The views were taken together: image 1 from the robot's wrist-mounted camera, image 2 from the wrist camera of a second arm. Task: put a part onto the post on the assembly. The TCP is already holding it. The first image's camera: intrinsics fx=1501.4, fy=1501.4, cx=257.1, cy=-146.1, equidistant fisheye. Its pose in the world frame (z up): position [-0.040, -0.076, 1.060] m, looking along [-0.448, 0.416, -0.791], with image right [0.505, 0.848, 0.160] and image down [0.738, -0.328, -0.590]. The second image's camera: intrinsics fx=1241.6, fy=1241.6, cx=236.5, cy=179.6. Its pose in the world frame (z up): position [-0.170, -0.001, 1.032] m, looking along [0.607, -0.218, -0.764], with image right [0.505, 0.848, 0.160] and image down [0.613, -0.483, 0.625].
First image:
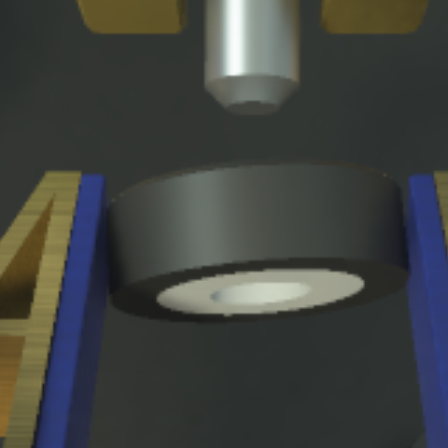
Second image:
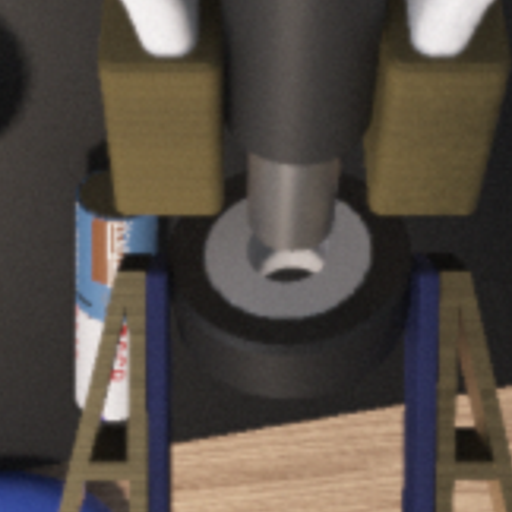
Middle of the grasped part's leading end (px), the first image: [253, 199]
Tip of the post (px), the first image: [252, 108]
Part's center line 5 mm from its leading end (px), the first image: [257, 251]
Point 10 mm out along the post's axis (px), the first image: [252, 213]
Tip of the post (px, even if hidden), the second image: [290, 228]
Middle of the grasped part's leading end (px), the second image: [287, 249]
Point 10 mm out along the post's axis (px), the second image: [287, 282]
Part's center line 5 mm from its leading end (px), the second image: [289, 276]
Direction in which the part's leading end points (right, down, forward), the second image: [-0.08, -0.67, -0.73]
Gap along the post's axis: 8 mm
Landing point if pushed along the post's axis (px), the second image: [290, 205]
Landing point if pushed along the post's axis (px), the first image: [253, 116]

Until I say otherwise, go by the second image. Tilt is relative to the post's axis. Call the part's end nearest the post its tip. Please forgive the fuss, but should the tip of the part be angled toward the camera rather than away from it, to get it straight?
Yes

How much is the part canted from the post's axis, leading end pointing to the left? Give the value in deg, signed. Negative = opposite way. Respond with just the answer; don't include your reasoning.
5

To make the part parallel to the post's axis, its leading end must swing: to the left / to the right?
Right

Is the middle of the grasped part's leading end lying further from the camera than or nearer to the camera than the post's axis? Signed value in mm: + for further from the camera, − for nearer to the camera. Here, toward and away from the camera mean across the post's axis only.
3

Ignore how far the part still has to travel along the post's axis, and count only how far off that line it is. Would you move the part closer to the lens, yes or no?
Yes

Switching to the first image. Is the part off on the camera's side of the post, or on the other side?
the other side

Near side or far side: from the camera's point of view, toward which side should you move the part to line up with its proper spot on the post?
Near side

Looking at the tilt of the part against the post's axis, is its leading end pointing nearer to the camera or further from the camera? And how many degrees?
4 deg further

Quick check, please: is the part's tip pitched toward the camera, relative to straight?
No
